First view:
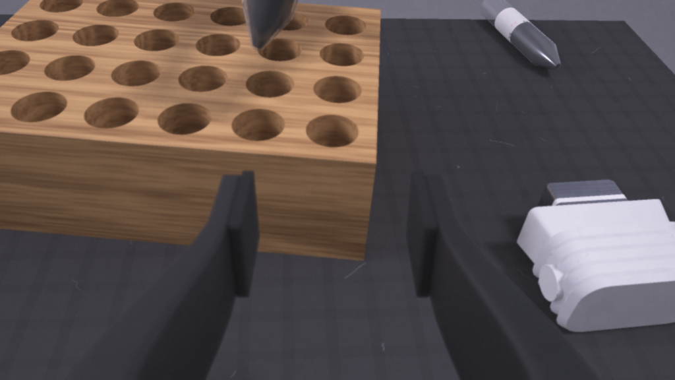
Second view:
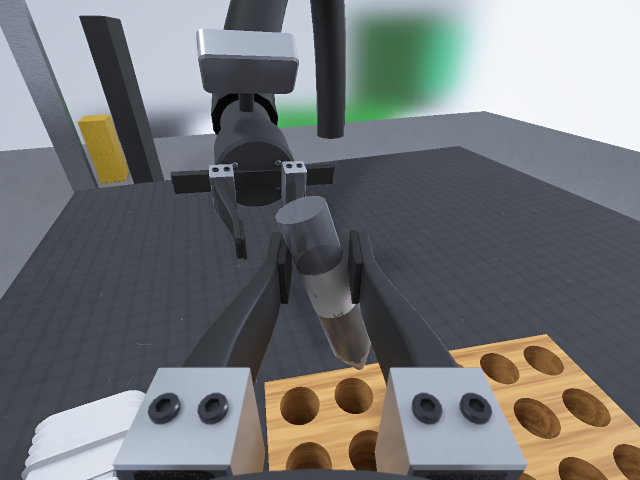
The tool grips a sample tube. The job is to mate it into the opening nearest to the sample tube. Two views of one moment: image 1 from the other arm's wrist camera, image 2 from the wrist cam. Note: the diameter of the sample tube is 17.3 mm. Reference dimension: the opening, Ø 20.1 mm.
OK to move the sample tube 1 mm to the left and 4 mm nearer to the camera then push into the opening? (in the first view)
No. Swing the sample tube's rear end 16° to the left and 7° further from the camera, pivoting on its tip. Then make that move, and push it straight in.
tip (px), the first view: (257,46)
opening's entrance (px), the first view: (258,124)
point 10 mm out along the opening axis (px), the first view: (257,102)
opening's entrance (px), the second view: (353,395)
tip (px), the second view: (359,365)
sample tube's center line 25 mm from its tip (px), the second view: (345,329)
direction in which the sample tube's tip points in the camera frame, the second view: [0.29, 0.80, 0.52]
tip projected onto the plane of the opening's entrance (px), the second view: (355,403)
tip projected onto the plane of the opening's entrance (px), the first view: (261,117)
